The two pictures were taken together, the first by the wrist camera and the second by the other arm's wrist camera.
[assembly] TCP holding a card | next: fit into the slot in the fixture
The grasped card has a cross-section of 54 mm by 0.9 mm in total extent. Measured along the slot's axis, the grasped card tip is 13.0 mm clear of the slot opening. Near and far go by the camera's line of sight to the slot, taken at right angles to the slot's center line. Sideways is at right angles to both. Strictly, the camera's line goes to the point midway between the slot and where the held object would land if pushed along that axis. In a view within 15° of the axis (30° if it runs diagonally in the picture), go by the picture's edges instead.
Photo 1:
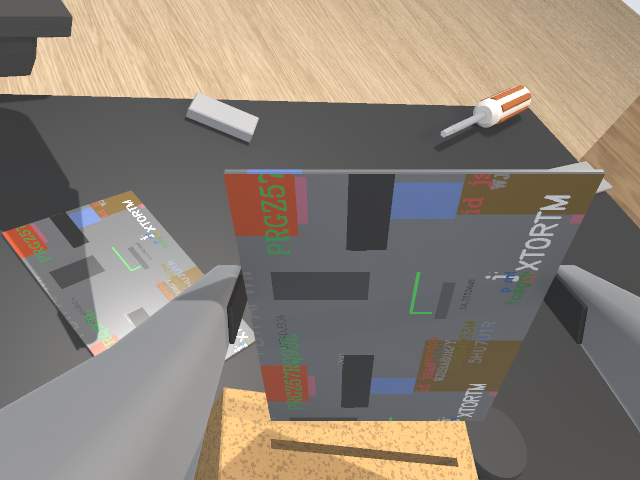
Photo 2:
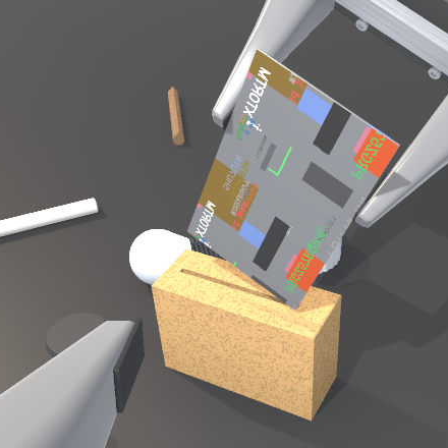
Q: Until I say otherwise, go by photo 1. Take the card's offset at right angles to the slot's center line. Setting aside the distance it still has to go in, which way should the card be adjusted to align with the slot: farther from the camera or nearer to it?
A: Farther
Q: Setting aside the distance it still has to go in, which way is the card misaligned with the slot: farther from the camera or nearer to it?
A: Nearer
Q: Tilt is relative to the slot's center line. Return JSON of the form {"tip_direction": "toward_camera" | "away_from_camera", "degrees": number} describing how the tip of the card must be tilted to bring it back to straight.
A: {"tip_direction": "toward_camera", "degrees": 19}
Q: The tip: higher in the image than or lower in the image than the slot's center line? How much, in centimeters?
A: 0.5 cm higher
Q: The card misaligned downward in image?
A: No
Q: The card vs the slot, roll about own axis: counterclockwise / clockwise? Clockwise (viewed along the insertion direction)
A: clockwise
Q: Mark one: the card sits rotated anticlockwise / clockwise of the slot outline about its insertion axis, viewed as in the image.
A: clockwise
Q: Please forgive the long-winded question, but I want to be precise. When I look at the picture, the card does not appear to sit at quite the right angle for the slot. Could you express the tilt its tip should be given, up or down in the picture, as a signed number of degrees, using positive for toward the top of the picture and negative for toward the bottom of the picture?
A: +14°
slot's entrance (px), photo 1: [369, 453]
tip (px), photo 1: [377, 419]
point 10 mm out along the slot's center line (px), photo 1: [386, 438]
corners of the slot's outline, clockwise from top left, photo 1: [270, 438], [456, 458], [458, 467], [270, 448]
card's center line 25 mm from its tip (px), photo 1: [383, 373]
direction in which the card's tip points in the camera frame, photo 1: [0.00, 0.64, 0.76]
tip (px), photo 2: [240, 270]
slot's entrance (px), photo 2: [238, 287]
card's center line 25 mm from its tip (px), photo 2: [261, 228]
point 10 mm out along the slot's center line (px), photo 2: [236, 268]
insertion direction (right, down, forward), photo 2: [0.02, 0.75, 0.66]
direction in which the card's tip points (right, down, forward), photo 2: [-0.34, 0.60, 0.72]
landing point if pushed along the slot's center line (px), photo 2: [242, 294]
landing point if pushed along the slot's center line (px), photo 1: [355, 440]
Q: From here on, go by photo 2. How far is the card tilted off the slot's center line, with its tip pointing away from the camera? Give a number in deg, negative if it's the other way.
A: 11
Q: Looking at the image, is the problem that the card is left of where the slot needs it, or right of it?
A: It's right of it.
